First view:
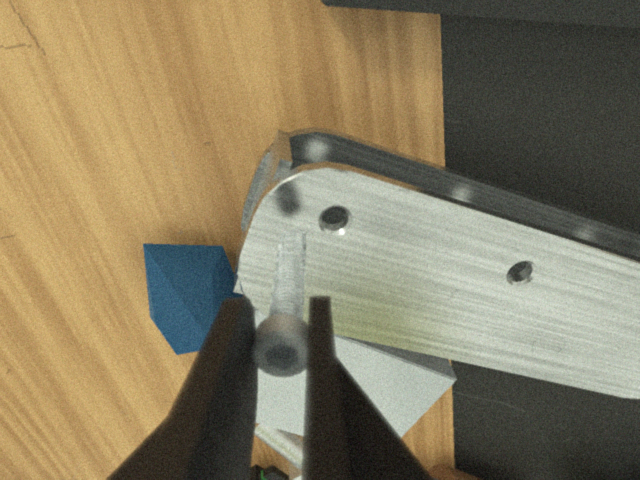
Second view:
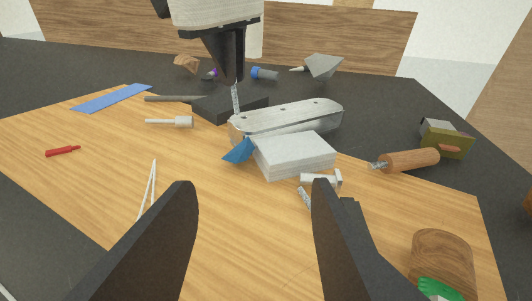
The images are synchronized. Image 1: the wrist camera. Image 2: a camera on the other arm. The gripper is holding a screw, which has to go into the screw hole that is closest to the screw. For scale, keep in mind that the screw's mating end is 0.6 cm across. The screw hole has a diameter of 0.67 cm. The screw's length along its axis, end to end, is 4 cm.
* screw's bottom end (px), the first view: [293, 237]
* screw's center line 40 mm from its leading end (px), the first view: [282, 355]
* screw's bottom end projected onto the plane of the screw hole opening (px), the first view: [291, 221]
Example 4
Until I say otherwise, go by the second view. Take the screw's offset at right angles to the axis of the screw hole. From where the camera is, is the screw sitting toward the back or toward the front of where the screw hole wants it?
front
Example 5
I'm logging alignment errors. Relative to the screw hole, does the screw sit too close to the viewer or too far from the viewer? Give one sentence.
It sits too close to the viewer.
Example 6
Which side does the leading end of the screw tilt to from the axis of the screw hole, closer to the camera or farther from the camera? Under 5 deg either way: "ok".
ok
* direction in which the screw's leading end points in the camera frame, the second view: [0.06, 0.81, 0.59]
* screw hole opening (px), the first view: [335, 220]
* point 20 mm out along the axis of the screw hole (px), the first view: [347, 268]
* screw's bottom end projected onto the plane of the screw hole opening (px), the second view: [237, 120]
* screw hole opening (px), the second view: [244, 117]
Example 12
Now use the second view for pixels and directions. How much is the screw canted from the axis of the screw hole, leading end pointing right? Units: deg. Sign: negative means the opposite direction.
7
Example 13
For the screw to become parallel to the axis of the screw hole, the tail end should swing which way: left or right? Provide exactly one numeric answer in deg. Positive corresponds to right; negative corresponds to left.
7
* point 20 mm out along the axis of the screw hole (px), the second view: [244, 100]
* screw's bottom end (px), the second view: [237, 114]
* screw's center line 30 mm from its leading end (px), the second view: [233, 87]
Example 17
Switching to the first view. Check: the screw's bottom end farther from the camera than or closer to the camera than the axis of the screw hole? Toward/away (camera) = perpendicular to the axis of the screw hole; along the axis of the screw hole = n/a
closer
